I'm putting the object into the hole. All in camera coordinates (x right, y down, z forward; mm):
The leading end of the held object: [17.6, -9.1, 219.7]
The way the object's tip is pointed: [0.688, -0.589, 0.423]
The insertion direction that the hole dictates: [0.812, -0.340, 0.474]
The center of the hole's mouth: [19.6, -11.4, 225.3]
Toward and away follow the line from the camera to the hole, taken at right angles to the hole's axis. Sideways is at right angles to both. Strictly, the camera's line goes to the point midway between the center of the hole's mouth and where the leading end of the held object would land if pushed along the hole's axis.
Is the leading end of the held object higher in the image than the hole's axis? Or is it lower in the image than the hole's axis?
lower

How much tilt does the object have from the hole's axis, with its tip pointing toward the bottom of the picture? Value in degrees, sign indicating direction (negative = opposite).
-16

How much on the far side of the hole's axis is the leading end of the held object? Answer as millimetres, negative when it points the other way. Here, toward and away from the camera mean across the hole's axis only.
-3.7
